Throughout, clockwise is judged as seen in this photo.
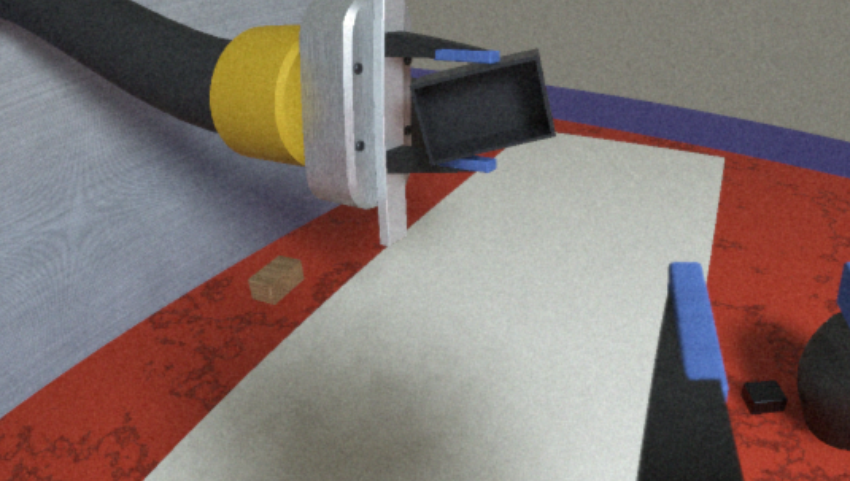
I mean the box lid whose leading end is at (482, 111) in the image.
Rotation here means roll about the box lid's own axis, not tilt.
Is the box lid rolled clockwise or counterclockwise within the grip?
Counterclockwise
